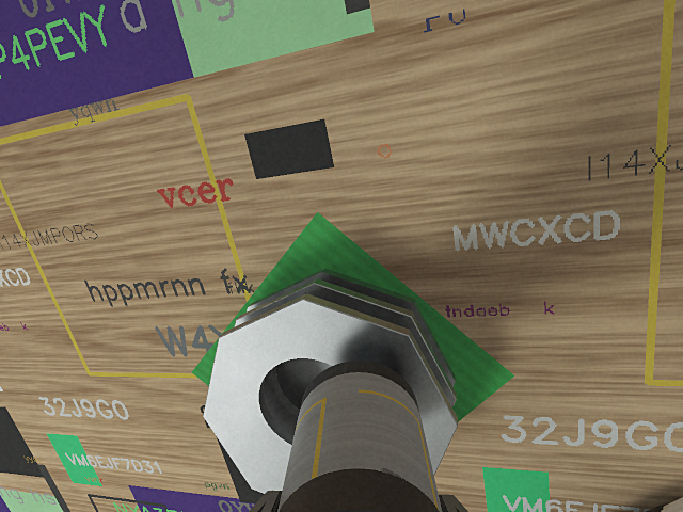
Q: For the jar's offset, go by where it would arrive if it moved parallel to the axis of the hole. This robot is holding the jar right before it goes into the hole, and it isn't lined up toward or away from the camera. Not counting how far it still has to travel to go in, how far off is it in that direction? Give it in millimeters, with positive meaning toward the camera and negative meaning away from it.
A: +15.6 mm
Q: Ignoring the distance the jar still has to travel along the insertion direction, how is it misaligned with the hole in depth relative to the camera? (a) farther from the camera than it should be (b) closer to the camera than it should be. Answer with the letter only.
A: b
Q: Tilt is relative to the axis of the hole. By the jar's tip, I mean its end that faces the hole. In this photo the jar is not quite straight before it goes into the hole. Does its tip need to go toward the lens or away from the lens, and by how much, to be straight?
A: Toward the lens, 6°
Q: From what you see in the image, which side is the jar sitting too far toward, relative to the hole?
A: The right
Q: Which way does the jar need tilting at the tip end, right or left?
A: Right
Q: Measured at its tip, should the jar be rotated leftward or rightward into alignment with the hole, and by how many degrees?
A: Rightward, 8°
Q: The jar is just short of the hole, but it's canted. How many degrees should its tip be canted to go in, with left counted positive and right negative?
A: -8°
